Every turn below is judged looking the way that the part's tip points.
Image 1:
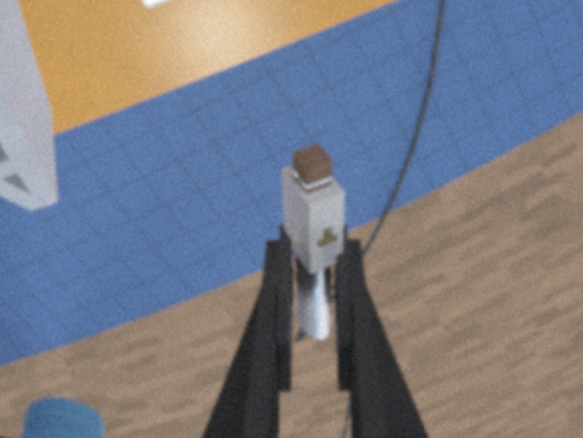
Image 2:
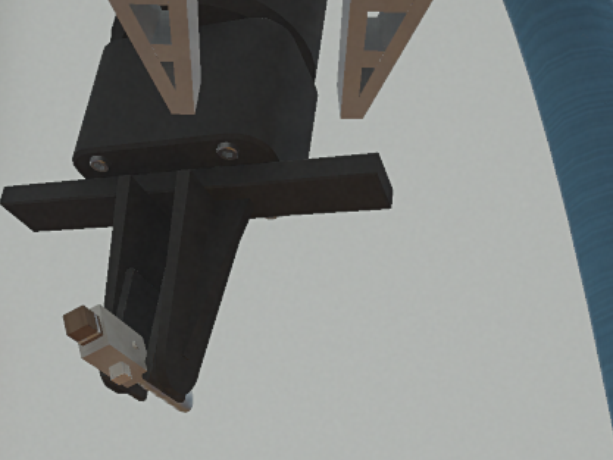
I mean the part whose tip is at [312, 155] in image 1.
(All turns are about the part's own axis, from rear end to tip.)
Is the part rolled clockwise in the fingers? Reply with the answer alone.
yes
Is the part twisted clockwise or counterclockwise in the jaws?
clockwise
